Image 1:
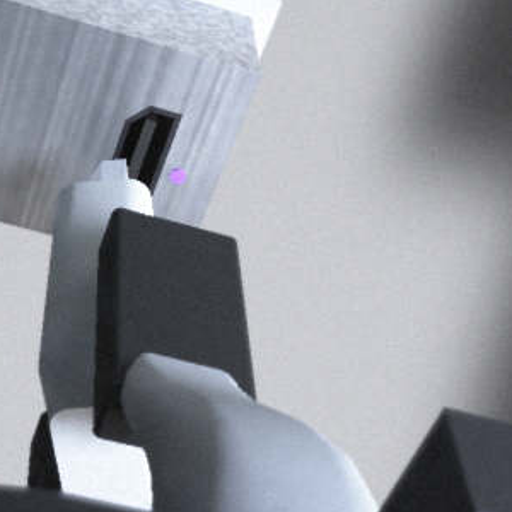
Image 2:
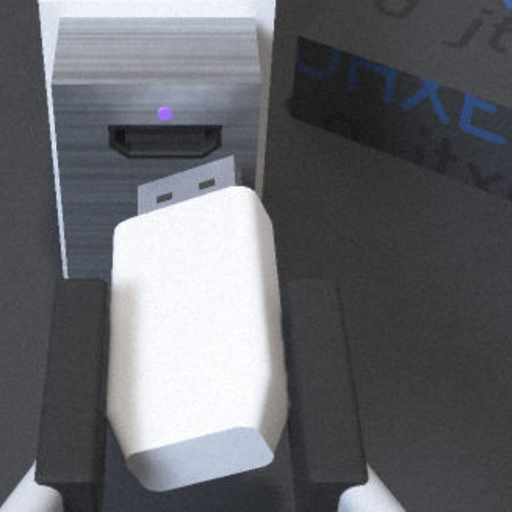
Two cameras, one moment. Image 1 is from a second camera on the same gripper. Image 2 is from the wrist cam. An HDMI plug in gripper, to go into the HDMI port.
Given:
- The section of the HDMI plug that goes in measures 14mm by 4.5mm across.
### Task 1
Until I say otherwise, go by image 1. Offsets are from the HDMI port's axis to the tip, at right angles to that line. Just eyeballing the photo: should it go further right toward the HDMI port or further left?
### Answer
It should go further right.

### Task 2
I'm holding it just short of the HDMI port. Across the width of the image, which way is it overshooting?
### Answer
To the left.

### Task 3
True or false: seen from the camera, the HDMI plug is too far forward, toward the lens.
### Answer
False

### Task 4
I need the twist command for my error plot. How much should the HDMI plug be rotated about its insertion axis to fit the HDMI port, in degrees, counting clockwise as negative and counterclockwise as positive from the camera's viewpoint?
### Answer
-24°

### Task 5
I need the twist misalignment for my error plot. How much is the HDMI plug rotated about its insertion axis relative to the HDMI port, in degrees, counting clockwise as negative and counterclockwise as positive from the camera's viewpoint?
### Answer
24°
